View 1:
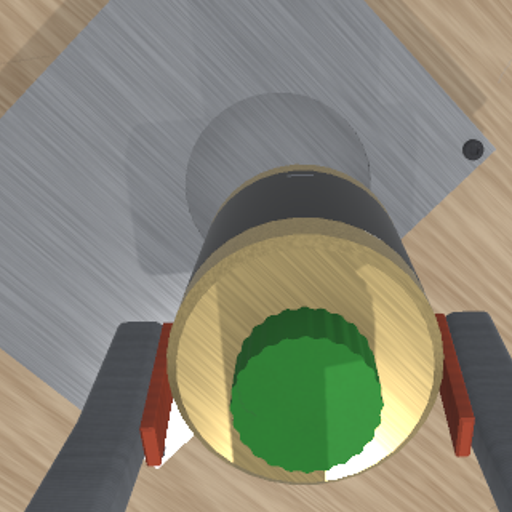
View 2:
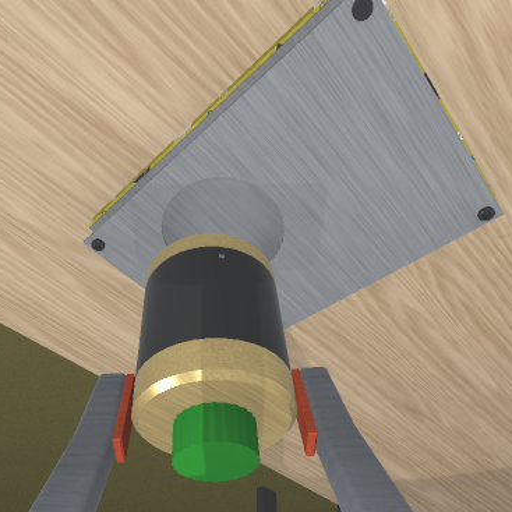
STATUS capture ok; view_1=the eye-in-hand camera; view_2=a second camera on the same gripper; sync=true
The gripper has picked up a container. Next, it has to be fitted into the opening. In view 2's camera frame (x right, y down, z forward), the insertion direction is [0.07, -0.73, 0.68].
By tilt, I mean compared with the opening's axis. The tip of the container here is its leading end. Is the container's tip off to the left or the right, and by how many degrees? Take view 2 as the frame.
The left, 5°

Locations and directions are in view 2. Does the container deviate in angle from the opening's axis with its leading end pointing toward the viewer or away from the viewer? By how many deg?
0°

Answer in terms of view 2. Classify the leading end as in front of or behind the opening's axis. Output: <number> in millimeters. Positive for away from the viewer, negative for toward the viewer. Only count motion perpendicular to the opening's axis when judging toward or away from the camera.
-8.3

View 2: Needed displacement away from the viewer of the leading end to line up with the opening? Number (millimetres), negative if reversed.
8.3
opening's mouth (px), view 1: (279, 186)
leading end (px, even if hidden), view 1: (302, 257)
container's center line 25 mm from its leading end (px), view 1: (303, 293)
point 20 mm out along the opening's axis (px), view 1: (284, 202)
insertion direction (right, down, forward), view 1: [-0.11, -0.29, 0.95]
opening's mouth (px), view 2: (222, 232)
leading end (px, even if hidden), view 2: (210, 282)
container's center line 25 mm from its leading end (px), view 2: (211, 330)
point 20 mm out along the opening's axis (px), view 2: (219, 260)
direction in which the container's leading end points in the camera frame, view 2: [-0.02, -0.73, 0.68]
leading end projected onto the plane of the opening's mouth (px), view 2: (217, 217)
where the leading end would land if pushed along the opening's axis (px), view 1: (287, 212)

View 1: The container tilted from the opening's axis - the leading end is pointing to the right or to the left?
right

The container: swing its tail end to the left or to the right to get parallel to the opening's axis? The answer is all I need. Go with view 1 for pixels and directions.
right
